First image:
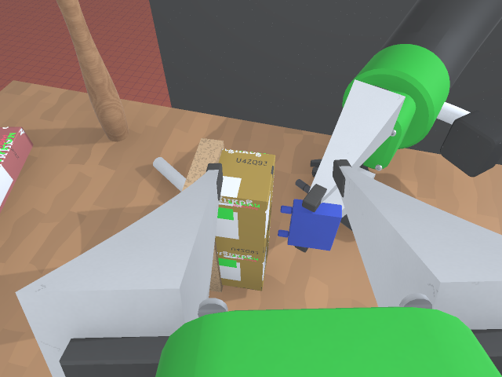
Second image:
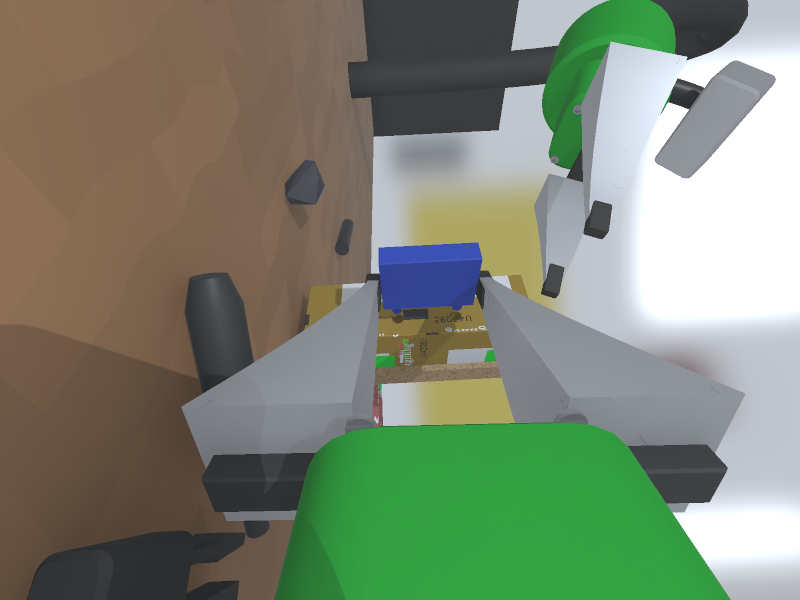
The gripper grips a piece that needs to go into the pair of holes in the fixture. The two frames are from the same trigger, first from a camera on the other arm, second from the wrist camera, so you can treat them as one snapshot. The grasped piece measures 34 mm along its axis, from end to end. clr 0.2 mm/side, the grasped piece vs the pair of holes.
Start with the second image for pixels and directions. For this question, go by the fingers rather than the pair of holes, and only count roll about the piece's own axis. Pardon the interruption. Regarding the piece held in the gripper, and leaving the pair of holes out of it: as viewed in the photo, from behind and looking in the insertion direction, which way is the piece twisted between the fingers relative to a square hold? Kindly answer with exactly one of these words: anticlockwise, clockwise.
anticlockwise
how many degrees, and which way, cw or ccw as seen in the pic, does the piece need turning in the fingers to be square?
2° cw
